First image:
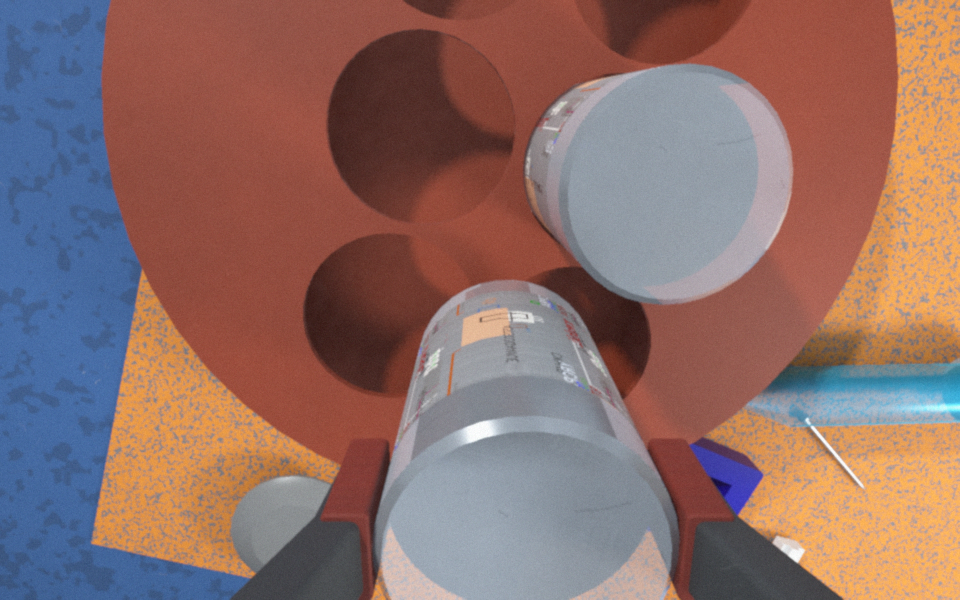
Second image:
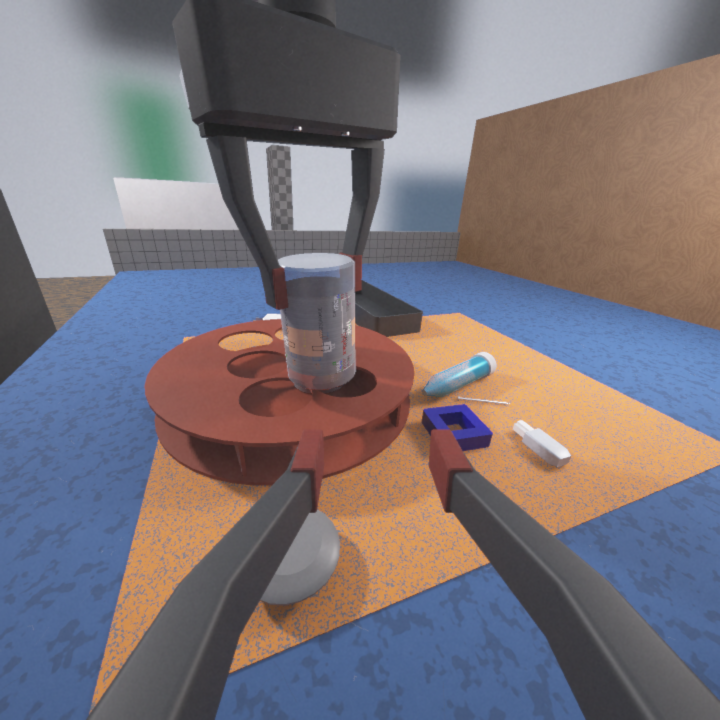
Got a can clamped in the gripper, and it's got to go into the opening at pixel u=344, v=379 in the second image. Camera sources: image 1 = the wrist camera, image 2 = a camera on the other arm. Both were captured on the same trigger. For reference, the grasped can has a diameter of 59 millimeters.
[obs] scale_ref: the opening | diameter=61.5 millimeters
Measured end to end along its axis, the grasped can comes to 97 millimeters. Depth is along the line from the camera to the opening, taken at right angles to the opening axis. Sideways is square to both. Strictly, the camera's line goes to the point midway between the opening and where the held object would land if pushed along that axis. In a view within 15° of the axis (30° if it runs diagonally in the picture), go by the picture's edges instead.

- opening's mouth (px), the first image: (568, 348)
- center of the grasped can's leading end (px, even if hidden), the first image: (505, 362)
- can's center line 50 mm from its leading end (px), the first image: (513, 435)
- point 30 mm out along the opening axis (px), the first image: (587, 382)
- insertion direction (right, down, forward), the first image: [-0.06, -0.29, 0.95]
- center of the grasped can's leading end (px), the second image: (322, 372)
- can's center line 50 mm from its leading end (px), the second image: (318, 319)
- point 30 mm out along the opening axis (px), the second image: (345, 351)
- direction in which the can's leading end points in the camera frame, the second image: [0.01, 0.88, 0.47]
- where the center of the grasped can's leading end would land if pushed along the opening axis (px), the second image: (322, 386)
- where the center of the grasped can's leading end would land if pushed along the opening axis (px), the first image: (501, 346)

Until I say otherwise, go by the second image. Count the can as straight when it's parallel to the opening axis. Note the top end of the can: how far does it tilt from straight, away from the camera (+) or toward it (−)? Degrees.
-2°

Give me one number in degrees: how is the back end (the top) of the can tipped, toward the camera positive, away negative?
+2°

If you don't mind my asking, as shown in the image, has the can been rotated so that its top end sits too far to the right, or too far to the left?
Its top end sits 3° too far to the left.

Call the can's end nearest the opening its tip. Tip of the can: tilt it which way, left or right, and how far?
3° to the left

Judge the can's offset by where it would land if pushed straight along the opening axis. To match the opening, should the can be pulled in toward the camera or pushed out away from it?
Pushed out

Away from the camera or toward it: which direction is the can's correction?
Away from the camera.

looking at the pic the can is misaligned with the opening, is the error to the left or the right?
to the left

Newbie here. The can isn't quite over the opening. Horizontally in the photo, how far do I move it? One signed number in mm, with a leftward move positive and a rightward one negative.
-20.7 mm

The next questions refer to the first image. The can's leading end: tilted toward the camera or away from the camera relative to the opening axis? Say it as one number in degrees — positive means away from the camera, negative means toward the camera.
1

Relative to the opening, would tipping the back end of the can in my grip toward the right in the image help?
Yes

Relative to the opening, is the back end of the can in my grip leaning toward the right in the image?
No
